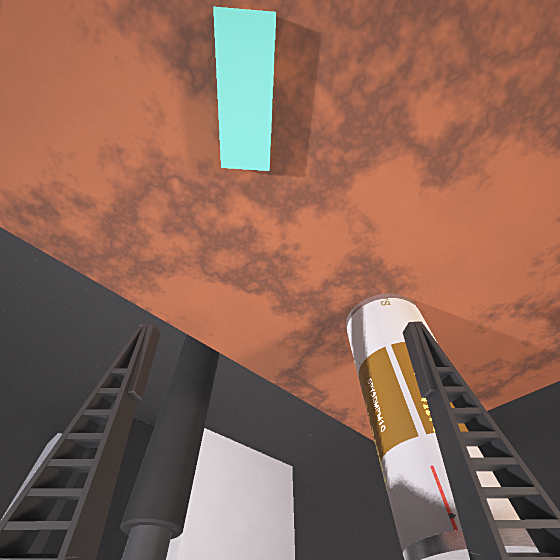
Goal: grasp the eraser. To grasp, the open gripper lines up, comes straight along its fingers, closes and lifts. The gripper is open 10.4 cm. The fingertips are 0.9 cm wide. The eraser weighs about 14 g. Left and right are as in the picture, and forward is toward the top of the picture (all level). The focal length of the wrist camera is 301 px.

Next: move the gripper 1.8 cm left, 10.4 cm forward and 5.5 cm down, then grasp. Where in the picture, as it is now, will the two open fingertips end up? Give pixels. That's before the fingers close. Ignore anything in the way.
(92, 17) and (375, 15)

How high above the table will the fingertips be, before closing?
1.7 cm

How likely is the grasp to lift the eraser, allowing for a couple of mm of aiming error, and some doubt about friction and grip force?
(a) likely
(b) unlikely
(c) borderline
b

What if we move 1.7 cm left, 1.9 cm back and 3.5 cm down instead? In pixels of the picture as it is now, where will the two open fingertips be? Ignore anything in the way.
(155, 307) and (344, 306)

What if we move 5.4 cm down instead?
(189, 260) and (372, 259)

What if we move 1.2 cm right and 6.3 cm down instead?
(213, 252) and (389, 251)

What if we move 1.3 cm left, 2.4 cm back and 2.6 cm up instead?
(116, 418) and (378, 417)

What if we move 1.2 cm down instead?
(166, 308) and (395, 307)

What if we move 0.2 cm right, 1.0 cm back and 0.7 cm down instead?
(172, 332) and (398, 330)

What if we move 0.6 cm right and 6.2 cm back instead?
(195, 410) and (387, 409)

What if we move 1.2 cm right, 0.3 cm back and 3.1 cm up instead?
(163, 397) and (467, 396)
